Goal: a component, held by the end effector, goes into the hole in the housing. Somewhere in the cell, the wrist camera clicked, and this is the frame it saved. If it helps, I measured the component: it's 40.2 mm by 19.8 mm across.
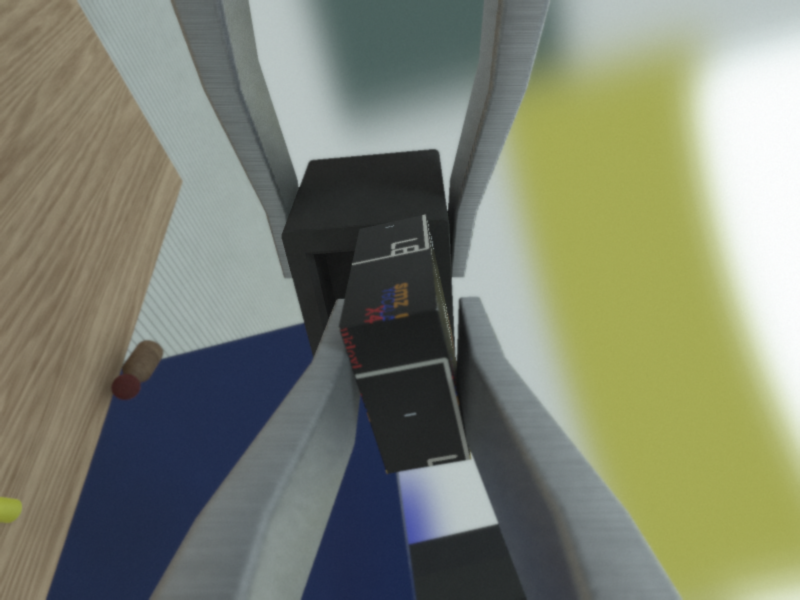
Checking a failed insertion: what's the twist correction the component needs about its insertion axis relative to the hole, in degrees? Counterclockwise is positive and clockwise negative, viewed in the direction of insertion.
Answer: -7°

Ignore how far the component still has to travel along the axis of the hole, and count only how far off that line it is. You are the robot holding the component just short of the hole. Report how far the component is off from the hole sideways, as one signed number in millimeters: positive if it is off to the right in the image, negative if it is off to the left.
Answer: +14.7 mm

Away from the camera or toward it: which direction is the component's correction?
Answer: Away from the camera.

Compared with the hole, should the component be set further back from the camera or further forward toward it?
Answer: Further back

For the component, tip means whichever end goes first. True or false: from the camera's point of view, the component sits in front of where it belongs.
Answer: True

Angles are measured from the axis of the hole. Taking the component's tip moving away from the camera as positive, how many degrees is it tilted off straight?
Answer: 9°

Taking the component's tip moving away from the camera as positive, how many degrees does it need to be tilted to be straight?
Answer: -9°

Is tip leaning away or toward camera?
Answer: away

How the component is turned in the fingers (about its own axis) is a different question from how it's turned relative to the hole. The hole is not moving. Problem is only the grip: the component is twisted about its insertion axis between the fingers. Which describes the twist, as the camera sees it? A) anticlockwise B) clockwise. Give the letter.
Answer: A

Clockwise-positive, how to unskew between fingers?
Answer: +12°

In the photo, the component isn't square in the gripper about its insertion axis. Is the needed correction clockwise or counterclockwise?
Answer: Clockwise
